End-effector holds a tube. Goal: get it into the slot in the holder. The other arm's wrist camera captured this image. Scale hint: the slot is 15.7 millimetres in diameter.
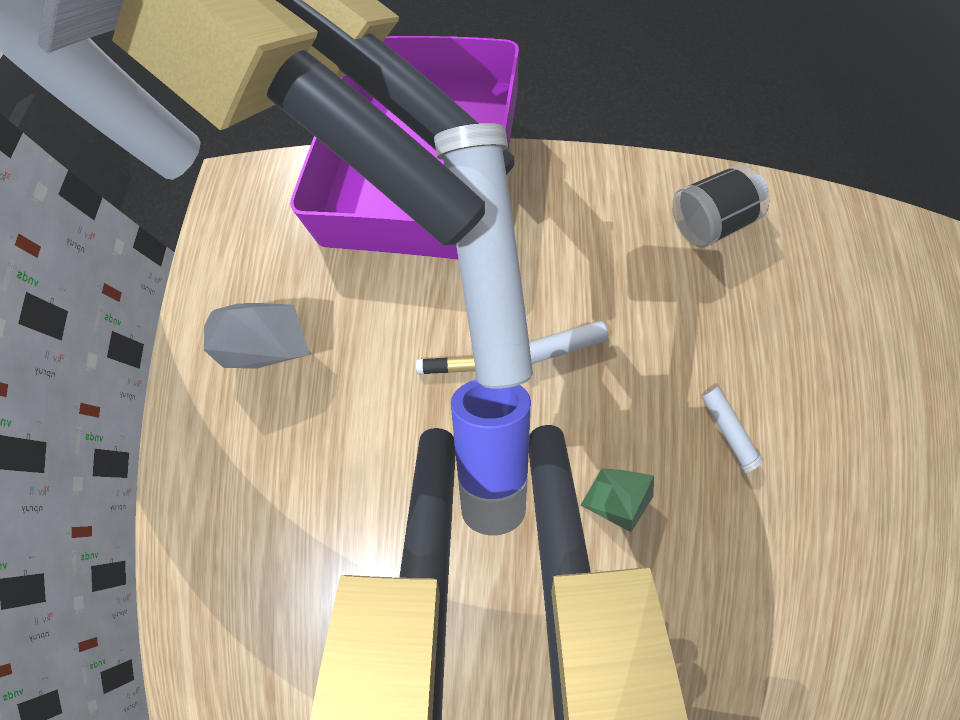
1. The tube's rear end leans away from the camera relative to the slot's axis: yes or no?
Yes
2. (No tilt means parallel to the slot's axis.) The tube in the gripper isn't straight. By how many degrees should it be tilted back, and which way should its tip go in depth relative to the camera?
19°, tip away from the camera
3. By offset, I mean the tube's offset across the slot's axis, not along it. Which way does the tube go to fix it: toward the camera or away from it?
Away from the camera, 1.5 mm.
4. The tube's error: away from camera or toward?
Toward the camera.
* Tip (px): (505, 379)
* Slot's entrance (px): (490, 400)
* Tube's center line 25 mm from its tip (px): (492, 286)
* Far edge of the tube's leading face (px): (505, 372)
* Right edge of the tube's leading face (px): (530, 376)
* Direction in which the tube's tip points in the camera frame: [0.14, 0.96, 0.26]
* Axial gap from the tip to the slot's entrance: 8.1 mm
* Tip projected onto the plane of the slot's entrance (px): (505, 403)
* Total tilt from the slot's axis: 20 deg
